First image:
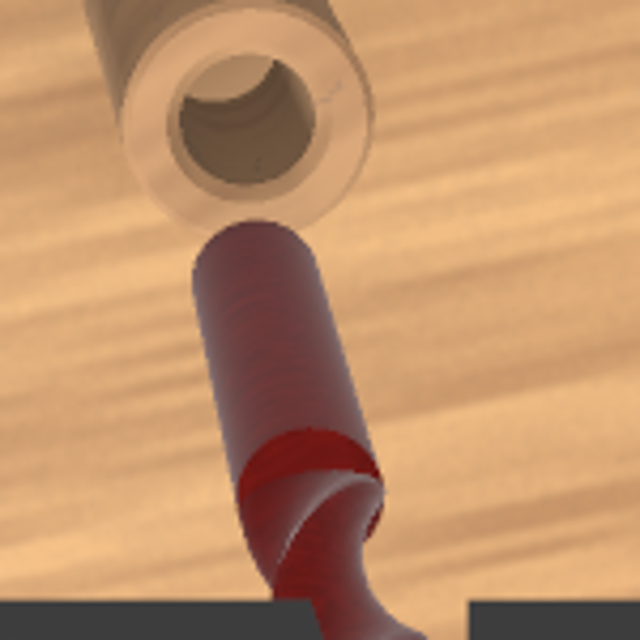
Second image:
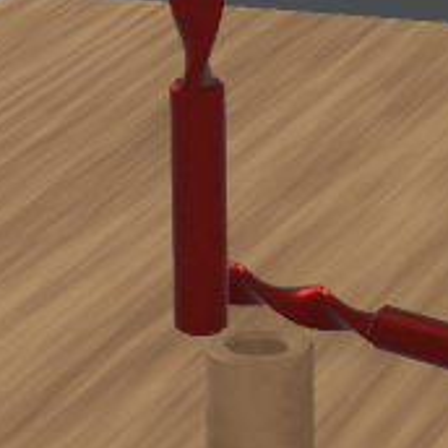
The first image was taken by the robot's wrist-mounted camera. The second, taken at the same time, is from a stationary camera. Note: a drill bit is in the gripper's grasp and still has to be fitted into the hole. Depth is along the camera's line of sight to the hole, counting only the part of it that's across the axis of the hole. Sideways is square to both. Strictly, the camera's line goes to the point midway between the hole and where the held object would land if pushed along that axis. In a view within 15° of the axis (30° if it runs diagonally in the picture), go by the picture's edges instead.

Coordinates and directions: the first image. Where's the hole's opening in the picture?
[249, 123]

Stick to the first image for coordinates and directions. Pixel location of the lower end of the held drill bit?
[254, 276]

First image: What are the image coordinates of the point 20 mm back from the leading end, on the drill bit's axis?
[295, 437]

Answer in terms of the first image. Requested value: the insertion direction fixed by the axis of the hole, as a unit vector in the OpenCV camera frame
[0.00, -0.20, 0.98]

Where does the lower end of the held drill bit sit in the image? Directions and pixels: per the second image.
[201, 329]

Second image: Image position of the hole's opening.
[259, 342]

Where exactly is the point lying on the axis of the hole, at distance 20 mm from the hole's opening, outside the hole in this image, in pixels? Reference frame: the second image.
[258, 160]

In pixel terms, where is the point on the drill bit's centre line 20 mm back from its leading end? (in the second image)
[198, 146]

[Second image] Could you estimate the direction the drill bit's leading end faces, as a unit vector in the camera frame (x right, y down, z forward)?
[0.05, 0.94, 0.35]

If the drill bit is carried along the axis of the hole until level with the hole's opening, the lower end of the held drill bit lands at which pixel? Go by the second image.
[201, 331]

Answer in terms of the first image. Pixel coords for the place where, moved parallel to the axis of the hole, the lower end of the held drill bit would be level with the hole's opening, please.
[253, 275]

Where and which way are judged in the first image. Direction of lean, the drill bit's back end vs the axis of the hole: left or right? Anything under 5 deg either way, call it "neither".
neither

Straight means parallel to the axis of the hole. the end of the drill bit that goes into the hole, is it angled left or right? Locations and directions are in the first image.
right

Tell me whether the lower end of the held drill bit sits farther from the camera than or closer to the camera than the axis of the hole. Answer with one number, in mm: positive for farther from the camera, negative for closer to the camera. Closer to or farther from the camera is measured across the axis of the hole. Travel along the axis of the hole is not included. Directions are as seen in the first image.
6.8

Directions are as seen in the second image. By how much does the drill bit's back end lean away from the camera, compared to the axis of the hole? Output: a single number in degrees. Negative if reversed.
2

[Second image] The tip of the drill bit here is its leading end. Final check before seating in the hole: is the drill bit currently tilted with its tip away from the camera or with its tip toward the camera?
It is tilted with its tip 2° toward the camera.
